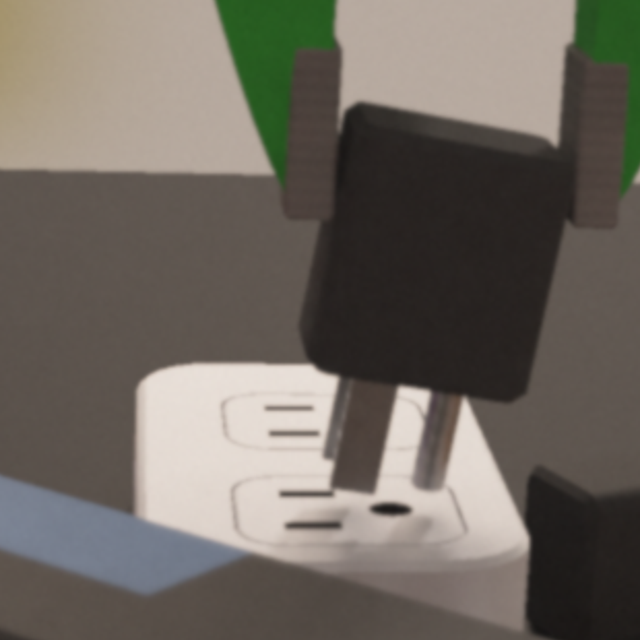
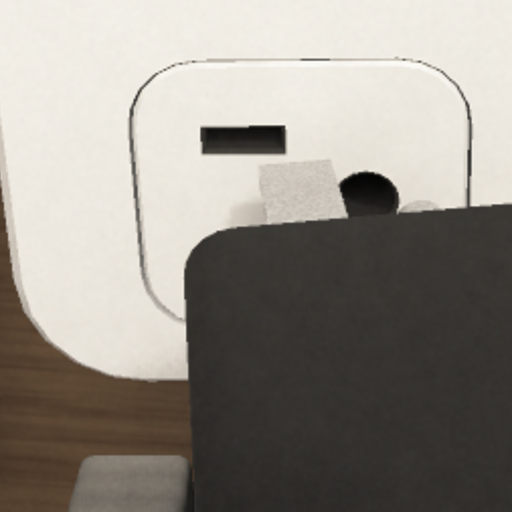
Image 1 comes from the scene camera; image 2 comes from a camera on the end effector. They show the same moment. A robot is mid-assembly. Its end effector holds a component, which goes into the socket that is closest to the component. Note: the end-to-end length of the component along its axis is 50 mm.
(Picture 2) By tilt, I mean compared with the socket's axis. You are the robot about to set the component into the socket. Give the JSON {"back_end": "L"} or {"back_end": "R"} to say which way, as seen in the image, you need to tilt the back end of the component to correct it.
{"back_end": "L"}
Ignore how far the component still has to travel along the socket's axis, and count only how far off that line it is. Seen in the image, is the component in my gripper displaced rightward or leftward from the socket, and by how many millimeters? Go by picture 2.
Rightward, 4.7 mm
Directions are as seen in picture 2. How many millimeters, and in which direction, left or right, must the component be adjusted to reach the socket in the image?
4.7 mm, left
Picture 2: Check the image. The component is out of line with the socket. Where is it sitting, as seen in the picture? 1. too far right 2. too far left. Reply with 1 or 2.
1
